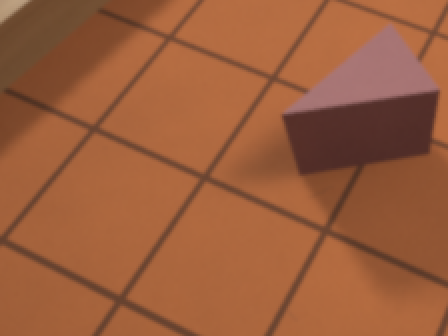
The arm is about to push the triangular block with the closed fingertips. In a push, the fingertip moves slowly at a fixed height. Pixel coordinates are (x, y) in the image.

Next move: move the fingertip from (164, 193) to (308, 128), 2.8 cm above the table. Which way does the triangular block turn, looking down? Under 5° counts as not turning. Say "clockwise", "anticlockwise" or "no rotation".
no rotation

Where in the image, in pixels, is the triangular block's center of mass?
(372, 110)
